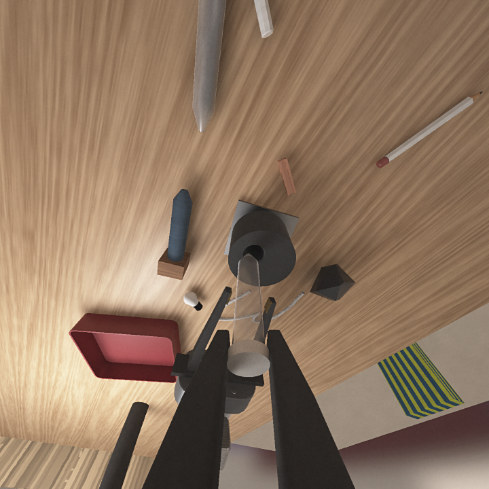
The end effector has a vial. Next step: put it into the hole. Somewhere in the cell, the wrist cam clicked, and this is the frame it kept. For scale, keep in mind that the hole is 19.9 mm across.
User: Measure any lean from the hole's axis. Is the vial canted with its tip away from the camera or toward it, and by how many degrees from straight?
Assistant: Tip away from the camera, 3°

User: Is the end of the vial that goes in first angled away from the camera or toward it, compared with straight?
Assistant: away

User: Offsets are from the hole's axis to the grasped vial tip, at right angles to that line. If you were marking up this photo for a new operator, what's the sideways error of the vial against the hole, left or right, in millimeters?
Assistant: Left, 6 mm

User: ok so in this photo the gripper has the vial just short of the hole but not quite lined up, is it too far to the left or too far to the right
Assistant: too far to the left

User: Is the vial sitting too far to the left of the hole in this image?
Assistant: Yes
